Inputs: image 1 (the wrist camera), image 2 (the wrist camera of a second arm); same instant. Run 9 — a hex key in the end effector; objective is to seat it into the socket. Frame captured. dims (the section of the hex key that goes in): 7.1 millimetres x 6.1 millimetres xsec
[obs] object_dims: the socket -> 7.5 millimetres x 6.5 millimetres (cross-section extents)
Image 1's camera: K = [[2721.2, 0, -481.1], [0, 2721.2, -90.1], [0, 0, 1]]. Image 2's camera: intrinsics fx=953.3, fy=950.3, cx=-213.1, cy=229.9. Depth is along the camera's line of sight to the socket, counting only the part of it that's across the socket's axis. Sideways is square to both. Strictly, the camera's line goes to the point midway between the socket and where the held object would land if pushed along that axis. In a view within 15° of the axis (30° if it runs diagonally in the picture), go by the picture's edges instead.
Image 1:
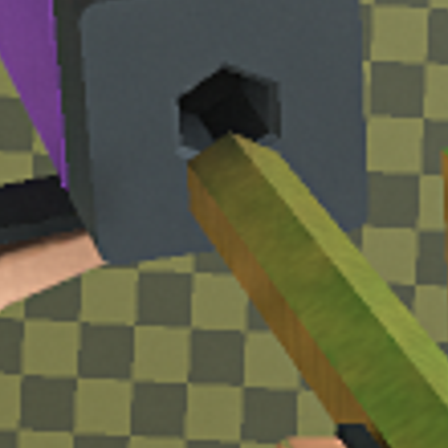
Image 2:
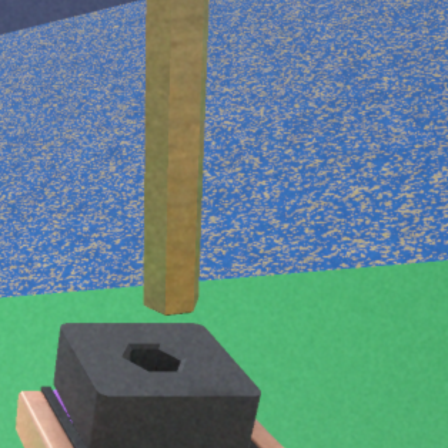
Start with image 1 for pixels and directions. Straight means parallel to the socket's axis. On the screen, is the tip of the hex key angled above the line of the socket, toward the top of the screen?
No
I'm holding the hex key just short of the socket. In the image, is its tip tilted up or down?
Down
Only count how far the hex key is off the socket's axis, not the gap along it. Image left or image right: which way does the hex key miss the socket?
Image left
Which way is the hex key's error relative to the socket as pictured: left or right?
Left
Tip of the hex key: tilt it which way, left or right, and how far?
3.1° to the left
